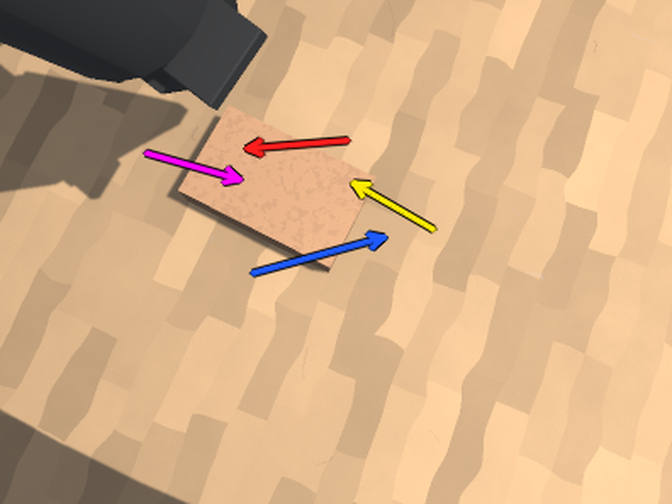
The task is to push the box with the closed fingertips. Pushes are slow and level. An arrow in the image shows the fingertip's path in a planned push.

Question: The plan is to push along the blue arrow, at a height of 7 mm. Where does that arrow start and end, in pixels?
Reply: From (253, 273) to (383, 237)

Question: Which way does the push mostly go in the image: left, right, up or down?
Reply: right

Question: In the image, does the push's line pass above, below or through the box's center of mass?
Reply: Below it

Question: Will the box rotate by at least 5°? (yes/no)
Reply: yes
